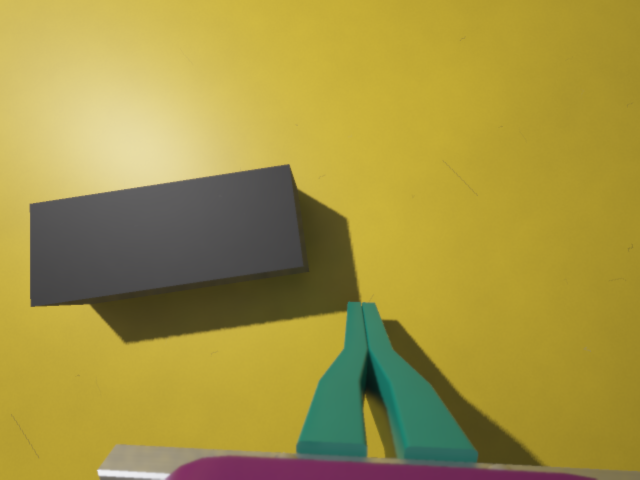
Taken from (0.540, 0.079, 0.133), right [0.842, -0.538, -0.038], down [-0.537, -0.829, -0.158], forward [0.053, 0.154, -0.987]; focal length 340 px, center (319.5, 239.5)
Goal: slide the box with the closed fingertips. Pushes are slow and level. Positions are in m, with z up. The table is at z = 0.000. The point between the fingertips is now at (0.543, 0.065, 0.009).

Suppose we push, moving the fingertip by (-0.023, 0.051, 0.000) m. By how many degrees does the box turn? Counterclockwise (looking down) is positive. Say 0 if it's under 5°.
27

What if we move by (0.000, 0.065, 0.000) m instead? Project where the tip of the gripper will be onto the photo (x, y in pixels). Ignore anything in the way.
(267, 178)
